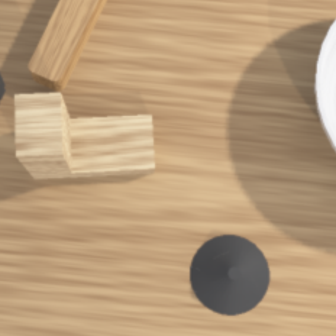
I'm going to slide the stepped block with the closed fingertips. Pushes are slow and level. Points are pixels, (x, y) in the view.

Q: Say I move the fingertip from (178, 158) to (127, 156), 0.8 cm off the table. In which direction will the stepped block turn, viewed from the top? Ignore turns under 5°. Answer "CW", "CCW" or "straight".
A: straight
